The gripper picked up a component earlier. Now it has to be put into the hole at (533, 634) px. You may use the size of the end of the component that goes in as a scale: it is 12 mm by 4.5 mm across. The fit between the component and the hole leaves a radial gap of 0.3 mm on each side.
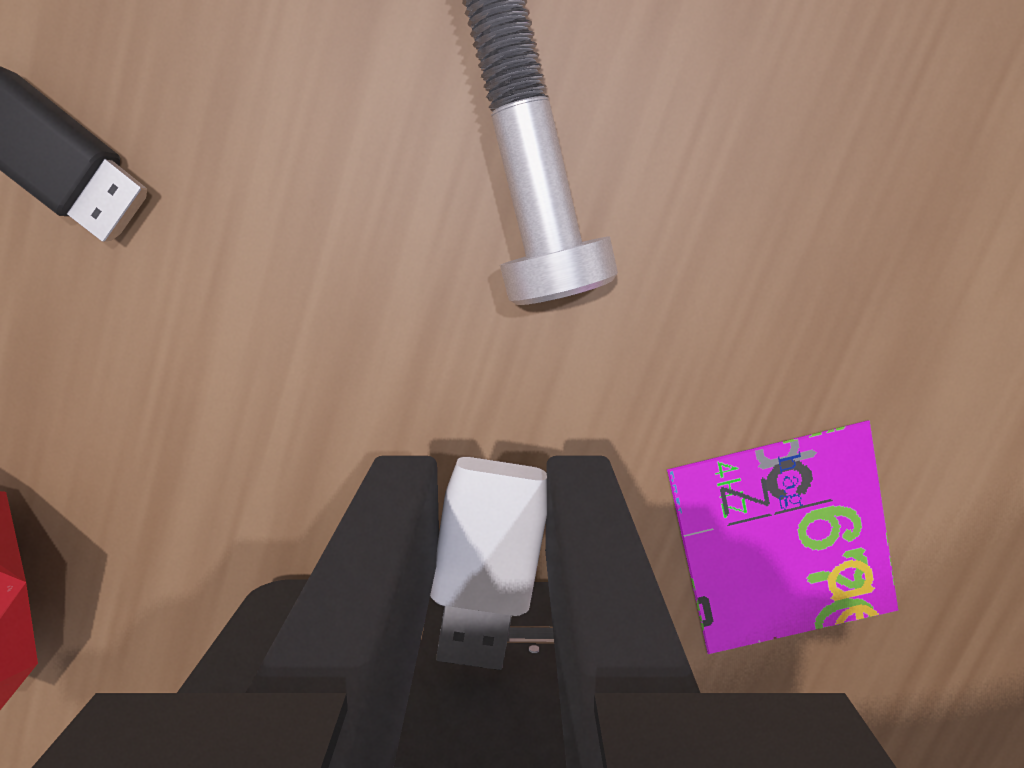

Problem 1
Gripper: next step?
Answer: Swing the component's rear end 8.5° left, pivoting on its tip. Shift the component 12.2 mm right and 14.3 mm away from the camera. Then slide it straight in.

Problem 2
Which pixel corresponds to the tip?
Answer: [469, 658]

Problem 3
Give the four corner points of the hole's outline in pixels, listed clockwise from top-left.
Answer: [502, 627], [562, 628], [564, 642], [502, 641]

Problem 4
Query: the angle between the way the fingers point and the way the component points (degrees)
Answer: 90.2°

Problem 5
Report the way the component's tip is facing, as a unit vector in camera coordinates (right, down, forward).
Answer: [-0.16, 0.96, 0.24]

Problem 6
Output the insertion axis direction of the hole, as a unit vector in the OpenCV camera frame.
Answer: [-0.02, 0.98, 0.21]

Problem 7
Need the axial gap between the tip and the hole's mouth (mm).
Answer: 4.1 mm

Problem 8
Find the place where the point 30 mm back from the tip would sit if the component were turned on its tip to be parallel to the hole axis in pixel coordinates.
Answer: [469, 503]

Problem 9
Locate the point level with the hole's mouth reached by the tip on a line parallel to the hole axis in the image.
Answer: [469, 678]

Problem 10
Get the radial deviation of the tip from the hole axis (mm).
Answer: 18.8 mm
